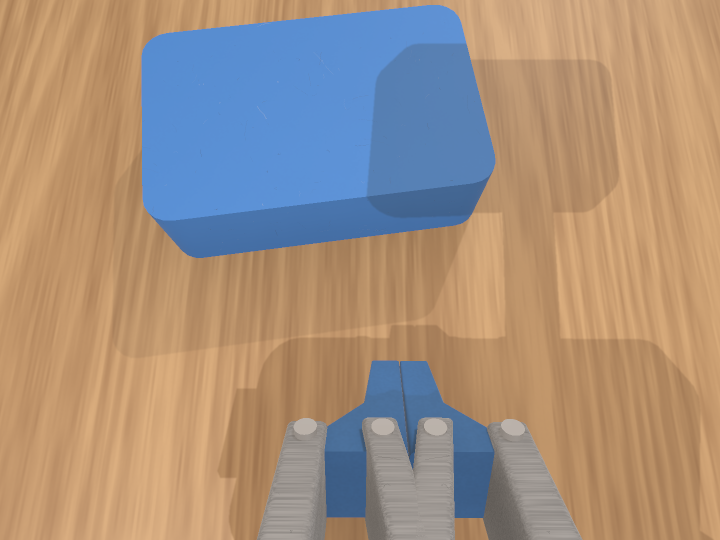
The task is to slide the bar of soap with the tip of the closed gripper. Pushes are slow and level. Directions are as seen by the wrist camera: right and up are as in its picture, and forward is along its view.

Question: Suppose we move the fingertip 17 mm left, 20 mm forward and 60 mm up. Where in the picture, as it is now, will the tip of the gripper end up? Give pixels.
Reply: (333, 166)

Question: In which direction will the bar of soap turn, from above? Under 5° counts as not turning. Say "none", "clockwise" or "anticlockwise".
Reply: none

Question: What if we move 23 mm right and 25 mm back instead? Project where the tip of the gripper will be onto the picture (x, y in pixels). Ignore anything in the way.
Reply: (522, 420)

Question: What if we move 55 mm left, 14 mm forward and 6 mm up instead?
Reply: (195, 356)
